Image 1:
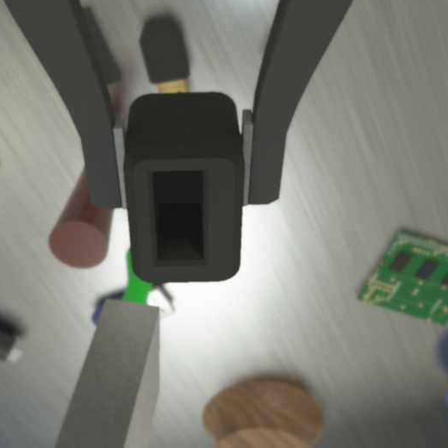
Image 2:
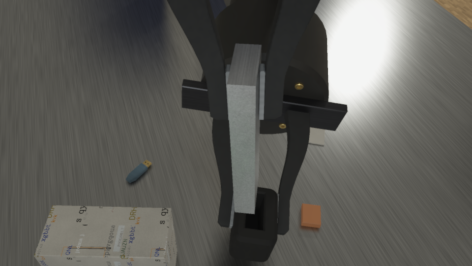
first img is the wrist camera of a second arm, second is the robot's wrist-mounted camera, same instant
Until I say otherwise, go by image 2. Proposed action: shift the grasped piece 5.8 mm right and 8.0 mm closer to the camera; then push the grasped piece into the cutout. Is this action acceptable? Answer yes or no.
No. That move goes the wrong way. Tilt the grasped piece's rear end 9.4° right, pivoting on its leading end. Roll it 2.7° counterclockwise, as seen from its rear end. Shift the grasped piece 5.8 mm right and 8.0 mm farther from the camera. Then slide it straight in.
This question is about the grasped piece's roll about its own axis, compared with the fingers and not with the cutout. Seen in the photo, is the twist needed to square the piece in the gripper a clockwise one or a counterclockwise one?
It's a counterclockwise twist.
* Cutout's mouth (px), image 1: (179, 220)
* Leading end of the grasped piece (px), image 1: (134, 347)
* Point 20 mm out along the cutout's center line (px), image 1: (180, 299)
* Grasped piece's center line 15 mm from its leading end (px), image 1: (111, 427)
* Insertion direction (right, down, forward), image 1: [0.01, -0.60, 0.80]
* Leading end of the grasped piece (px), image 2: (247, 193)
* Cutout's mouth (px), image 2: (255, 209)
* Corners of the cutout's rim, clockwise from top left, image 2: (247, 191), (264, 193), (263, 229), (245, 227)
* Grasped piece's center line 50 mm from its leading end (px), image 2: (245, 109)
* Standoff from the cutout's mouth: 23.5 mm
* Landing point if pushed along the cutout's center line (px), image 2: (239, 219)
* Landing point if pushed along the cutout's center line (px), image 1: (139, 250)
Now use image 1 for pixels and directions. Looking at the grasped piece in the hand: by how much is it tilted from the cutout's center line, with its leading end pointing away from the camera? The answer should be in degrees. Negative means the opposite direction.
-0.5
